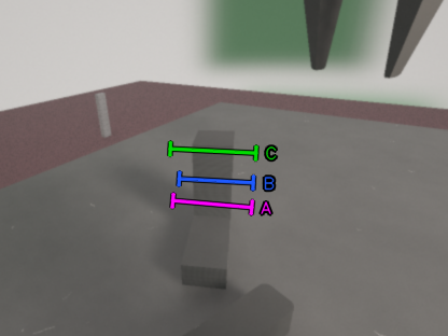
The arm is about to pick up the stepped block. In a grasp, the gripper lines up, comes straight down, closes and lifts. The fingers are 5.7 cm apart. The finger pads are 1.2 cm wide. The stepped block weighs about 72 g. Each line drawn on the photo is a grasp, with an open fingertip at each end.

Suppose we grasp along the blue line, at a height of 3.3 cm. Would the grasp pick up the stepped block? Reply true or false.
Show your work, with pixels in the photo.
Open fingertips: (179, 178) and (253, 182)
Way in: clear.
The fingers overlap it by 3.8 cm from their tips.
Width at the pads: 2.6 cm
Once gripped, the pads press on it head-on.
Weight: about 72 g
Center of mass: (212, 199), 2.0 cm horizontally from the middle of where it's gripped
The pads can hold that.
Answer: true
